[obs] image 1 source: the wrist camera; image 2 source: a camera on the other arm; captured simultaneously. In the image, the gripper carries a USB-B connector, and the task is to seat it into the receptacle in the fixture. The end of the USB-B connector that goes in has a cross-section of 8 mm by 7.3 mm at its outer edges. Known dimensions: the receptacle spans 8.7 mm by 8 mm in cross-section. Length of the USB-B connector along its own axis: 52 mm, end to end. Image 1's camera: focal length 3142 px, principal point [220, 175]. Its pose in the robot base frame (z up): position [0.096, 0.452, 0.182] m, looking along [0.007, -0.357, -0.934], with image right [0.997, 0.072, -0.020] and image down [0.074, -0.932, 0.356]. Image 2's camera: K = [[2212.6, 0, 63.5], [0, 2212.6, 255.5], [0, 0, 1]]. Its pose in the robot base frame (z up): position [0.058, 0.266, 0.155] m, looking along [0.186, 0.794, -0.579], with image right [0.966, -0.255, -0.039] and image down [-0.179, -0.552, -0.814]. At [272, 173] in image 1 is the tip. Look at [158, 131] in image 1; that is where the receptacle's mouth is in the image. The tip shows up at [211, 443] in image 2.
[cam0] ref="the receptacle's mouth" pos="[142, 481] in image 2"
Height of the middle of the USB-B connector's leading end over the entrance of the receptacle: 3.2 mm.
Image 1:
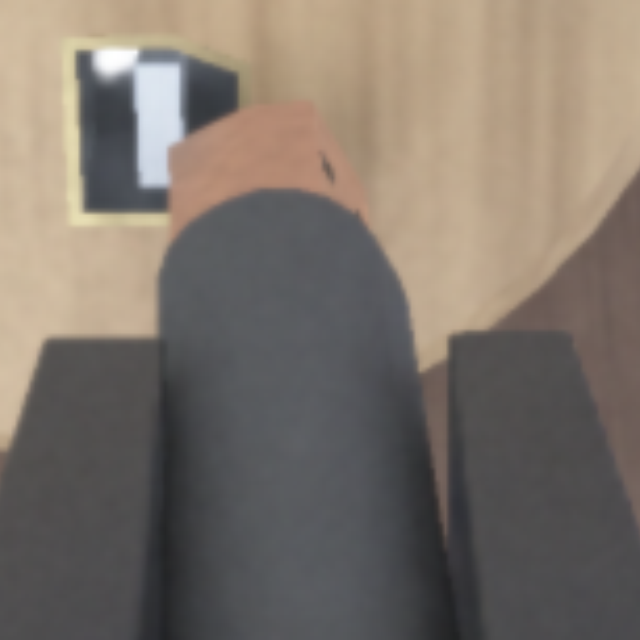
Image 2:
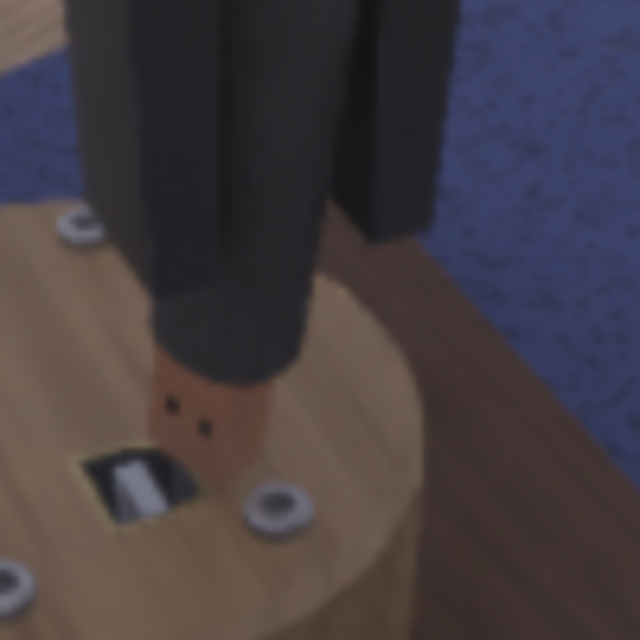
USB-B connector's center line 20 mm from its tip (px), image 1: [290, 391]
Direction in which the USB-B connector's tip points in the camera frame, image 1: [-0.02, -0.47, 0.88]
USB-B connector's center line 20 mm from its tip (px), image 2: [235, 259]
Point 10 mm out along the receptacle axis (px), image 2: [139, 386]
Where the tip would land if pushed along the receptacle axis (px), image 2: [211, 472]
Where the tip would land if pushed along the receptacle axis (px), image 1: [272, 151]
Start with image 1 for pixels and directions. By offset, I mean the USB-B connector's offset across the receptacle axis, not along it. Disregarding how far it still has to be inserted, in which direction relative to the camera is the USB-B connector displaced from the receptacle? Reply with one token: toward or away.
away
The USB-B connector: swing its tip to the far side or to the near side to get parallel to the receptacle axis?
Far side
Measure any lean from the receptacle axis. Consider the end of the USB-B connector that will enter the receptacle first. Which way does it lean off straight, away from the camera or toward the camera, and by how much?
Toward the camera, 7°
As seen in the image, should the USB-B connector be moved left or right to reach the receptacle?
Left
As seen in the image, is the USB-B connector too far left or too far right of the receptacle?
Too far right
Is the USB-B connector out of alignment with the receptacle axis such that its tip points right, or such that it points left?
Left
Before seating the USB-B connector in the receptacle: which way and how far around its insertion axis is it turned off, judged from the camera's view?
counterclockwise 28°
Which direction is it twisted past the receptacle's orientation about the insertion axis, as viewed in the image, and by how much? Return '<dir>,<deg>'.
counterclockwise,28
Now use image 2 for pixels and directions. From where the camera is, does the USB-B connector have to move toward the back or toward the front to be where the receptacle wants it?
front
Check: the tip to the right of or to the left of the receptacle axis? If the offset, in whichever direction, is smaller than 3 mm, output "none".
Right
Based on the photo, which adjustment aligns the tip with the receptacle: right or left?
Left
